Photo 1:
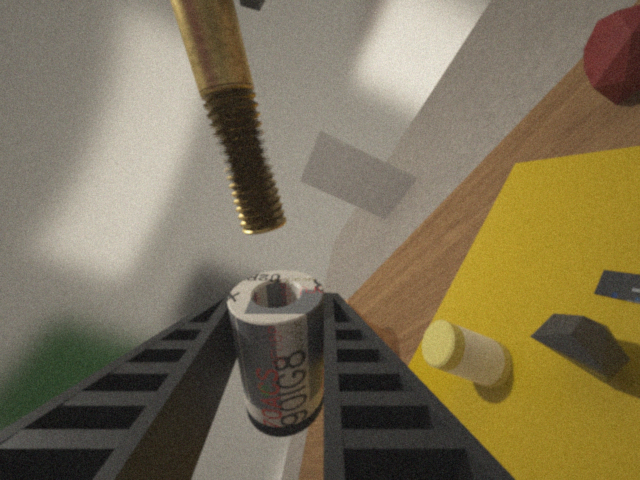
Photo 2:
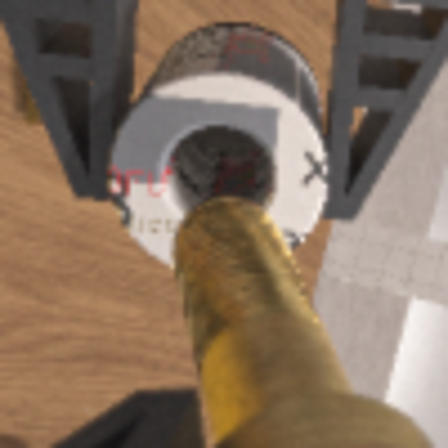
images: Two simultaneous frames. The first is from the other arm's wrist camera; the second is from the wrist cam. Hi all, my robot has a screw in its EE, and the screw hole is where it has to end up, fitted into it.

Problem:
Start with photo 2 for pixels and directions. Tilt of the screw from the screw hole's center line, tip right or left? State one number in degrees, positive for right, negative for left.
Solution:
-10
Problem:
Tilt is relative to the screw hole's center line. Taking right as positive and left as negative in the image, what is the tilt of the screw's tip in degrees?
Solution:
-10°
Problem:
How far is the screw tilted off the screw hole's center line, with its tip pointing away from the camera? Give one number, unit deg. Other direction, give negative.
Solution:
0
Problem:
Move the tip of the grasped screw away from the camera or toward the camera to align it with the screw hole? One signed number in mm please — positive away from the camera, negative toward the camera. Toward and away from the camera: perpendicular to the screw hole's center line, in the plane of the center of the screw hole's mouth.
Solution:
-2
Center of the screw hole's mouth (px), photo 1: x=276, y=292
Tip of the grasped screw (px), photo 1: x=265, y=226
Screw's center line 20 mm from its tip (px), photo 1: x=242, y=146
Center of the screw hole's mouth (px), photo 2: x=218, y=178
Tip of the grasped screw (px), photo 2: x=226, y=245
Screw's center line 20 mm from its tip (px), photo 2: x=251, y=320
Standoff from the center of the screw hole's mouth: 19 mm
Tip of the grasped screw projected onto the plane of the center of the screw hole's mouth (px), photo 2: x=234, y=197
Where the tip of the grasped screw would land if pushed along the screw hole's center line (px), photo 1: x=270, y=287
